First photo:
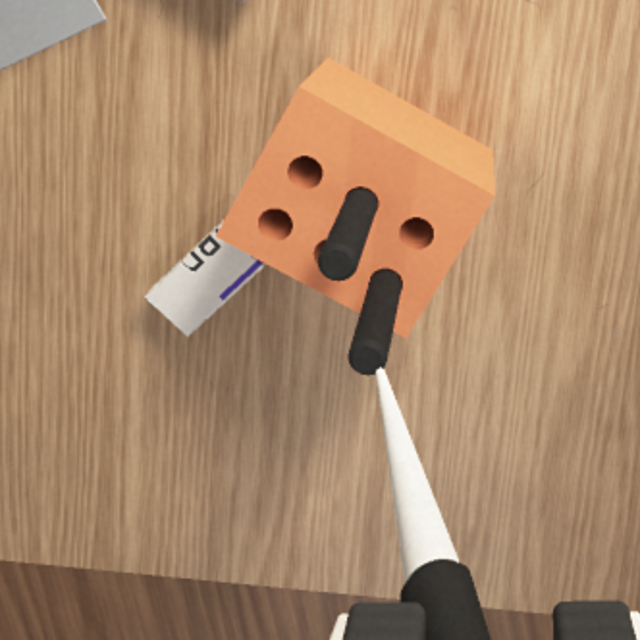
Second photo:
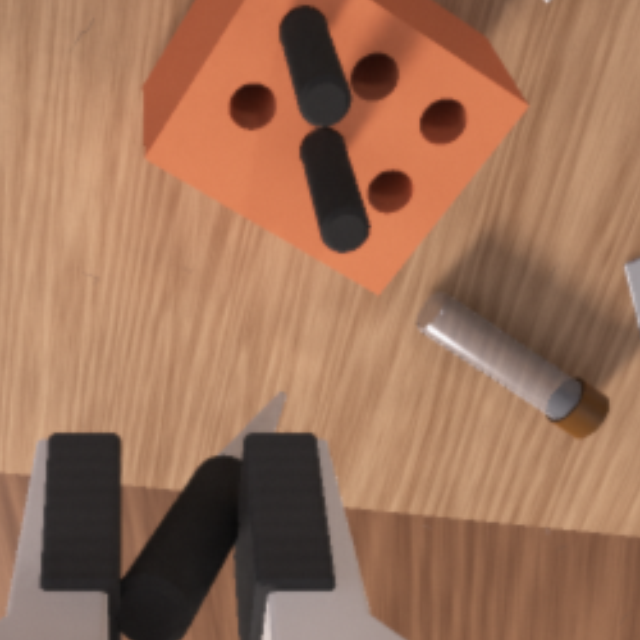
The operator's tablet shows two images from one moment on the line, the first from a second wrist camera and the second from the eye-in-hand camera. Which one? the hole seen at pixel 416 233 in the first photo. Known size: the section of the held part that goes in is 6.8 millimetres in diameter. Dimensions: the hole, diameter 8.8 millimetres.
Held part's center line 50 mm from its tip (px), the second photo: (194, 539)
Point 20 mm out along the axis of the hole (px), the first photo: (409, 268)
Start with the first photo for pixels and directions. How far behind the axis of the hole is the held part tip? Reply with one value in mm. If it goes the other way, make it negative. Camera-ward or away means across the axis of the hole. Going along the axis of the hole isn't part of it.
-11.6
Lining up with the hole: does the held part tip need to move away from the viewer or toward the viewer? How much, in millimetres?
Away, 11.6 mm
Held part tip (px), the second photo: (281, 396)
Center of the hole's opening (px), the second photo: (252, 106)
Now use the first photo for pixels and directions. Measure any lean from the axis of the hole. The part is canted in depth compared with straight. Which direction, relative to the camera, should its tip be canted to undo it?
Away from the camera
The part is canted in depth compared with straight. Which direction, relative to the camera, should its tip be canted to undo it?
Away from the camera
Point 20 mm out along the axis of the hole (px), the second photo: (260, 149)
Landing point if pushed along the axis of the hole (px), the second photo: (244, 168)
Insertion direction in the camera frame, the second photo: [0.00, -0.63, 0.78]
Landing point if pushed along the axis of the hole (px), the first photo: (419, 189)
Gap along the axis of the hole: 80.5 mm
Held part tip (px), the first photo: (379, 371)
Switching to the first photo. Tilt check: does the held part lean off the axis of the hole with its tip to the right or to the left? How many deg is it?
Left, 19 degrees
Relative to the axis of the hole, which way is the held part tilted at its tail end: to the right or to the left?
Right
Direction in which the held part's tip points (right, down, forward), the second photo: [0.29, -0.42, 0.86]
